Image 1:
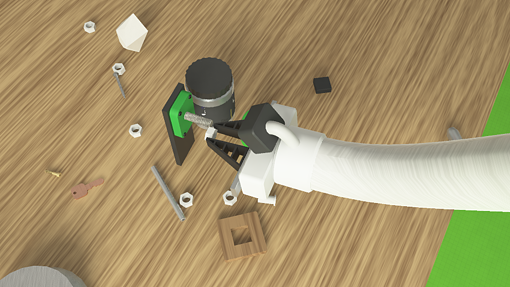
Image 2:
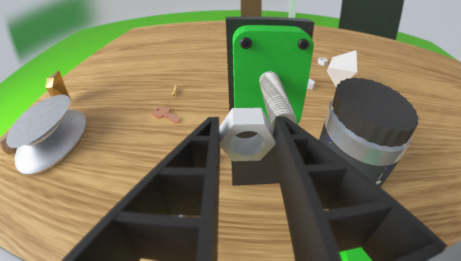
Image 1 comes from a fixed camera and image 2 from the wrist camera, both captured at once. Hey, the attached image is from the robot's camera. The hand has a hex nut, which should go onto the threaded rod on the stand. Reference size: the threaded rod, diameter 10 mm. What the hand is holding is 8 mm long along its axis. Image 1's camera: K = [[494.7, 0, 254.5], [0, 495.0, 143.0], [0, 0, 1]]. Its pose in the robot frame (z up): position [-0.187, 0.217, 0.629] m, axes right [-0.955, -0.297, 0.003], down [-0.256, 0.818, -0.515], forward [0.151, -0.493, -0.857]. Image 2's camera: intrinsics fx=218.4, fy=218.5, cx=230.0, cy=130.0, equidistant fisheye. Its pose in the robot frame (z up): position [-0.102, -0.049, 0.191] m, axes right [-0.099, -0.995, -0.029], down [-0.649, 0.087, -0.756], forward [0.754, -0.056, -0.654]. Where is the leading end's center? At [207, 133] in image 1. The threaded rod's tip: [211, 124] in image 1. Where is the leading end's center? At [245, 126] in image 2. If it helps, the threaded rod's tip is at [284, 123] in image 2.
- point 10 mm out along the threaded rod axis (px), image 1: [219, 126]
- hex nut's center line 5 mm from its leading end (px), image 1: [211, 134]
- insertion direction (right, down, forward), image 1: [-0.93, -0.32, 0.19]
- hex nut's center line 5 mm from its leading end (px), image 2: [246, 136]
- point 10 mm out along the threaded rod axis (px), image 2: [290, 143]
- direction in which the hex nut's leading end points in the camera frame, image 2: [-0.02, -0.65, 0.76]
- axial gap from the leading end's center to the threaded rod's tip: 1.7 mm
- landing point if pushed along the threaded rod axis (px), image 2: [245, 123]
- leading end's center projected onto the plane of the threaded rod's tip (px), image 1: [206, 133]

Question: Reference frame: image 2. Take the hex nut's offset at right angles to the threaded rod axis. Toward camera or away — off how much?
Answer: 3.9 mm toward the camera.

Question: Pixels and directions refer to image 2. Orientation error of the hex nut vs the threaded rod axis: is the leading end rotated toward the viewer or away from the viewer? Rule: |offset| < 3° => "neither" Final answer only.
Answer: neither

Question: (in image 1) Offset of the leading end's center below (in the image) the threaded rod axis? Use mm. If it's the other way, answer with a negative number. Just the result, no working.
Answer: +11.8

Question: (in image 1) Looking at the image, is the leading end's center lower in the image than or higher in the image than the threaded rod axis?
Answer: lower
